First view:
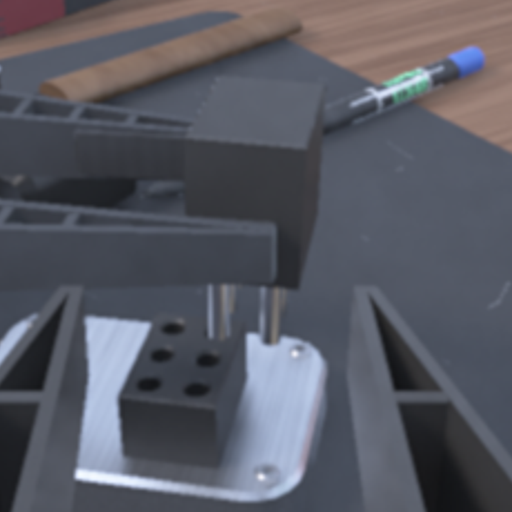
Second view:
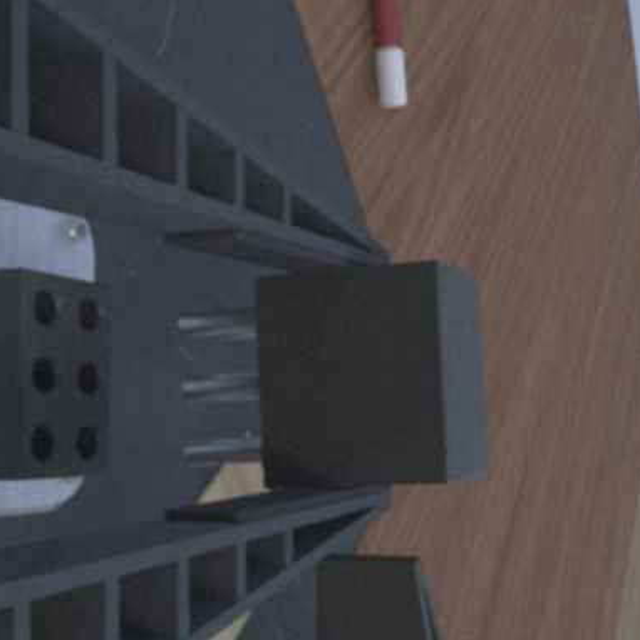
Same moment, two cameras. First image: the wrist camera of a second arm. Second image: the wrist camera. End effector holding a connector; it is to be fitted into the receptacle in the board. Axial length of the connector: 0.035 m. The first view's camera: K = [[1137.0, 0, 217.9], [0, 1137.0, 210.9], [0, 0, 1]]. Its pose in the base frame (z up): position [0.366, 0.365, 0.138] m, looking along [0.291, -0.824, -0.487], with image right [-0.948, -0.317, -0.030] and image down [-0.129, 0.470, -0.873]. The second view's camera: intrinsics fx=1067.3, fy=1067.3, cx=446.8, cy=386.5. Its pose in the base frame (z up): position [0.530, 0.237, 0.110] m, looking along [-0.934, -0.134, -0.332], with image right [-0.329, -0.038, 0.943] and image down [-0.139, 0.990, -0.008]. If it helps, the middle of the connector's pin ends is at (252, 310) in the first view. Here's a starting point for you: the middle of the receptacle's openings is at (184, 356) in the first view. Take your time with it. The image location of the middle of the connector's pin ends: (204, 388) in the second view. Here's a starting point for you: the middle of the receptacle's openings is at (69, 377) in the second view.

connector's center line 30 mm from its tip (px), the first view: (258, 138)
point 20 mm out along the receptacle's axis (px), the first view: (178, 254)
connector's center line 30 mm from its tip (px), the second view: (426, 375)
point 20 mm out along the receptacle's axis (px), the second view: (213, 375)
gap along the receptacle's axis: 11.3 mm
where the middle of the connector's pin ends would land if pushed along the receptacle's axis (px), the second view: (130, 389)
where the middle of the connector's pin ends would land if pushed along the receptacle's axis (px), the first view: (253, 367)
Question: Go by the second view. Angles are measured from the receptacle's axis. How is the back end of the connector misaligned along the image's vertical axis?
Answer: Tilted up
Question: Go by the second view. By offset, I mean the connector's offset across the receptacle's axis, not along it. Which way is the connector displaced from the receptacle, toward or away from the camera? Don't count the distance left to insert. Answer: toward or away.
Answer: away
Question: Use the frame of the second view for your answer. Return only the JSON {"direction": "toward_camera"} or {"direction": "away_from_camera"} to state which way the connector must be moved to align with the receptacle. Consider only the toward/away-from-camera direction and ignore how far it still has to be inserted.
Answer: {"direction": "toward_camera"}
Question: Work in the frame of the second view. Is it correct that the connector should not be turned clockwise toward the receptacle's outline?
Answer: No
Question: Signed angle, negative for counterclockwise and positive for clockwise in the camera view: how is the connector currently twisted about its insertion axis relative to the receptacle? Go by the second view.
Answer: -2°
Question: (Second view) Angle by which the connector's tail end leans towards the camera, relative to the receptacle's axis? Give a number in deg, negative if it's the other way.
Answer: -2
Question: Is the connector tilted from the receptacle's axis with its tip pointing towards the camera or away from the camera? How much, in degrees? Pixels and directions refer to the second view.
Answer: towards, 2°
